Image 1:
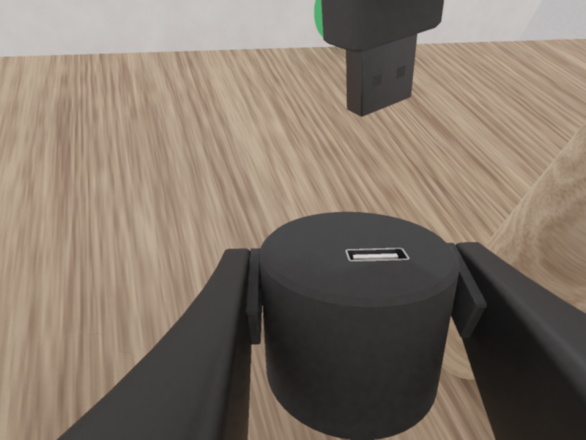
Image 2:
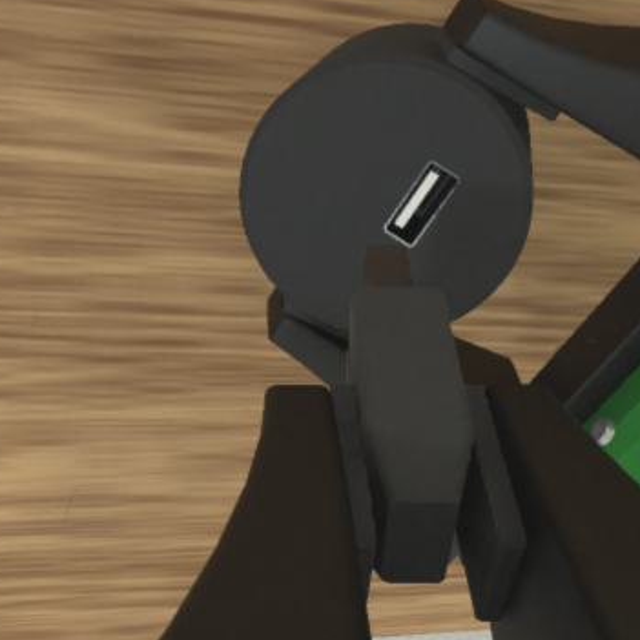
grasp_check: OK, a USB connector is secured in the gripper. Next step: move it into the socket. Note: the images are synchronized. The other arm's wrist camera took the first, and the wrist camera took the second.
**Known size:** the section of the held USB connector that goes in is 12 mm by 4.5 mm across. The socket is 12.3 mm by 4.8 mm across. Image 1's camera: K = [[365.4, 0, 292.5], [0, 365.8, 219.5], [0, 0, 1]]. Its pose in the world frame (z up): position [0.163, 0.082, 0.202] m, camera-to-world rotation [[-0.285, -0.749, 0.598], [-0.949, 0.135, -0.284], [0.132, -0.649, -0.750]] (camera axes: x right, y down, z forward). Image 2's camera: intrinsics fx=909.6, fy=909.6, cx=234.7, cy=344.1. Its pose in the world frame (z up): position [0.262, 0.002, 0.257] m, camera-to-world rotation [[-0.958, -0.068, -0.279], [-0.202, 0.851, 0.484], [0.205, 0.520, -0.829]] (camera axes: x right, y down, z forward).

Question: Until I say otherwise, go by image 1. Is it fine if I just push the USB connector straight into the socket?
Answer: Not yet. Tilt the USB connector's rear end 19° to the far side, pivoting on its leading end. Roll it 28° clockwise, as seen from its rear end. Shift the USB connector 2 mm right and 1 mm to the near side. Then push it straight in.

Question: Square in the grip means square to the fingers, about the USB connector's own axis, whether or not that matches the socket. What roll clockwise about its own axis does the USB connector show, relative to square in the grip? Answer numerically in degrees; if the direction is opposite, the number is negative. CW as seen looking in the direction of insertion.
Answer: -1

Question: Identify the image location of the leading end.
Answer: (379,103)

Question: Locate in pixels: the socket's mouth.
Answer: (376,254)

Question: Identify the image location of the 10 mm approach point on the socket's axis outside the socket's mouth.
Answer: (380,211)

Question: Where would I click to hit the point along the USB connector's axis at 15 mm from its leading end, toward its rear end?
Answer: (383,14)

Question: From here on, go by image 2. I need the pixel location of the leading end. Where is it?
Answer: (381,286)

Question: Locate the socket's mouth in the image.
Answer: (421,204)

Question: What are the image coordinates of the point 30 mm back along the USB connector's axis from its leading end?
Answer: (408,477)

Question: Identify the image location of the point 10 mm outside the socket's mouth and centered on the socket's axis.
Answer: (414,226)

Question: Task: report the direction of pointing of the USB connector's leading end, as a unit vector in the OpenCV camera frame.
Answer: [0.04, -0.65, 0.76]

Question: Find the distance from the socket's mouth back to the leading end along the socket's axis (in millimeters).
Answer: 31 mm

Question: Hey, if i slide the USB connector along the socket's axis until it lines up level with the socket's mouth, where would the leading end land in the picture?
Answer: (408,208)

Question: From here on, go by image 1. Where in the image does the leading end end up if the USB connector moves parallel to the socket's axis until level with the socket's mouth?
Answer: (368,252)

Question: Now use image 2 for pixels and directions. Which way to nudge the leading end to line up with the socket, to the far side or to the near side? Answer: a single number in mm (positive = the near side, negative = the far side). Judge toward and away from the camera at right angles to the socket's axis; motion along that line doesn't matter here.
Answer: 1

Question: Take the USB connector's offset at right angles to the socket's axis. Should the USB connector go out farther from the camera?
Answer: No
